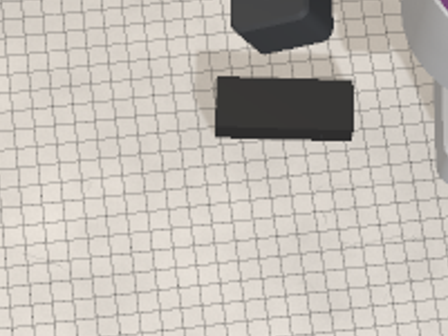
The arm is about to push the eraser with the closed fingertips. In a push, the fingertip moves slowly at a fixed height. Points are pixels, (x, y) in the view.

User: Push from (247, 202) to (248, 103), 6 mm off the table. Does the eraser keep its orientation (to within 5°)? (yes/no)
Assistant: no
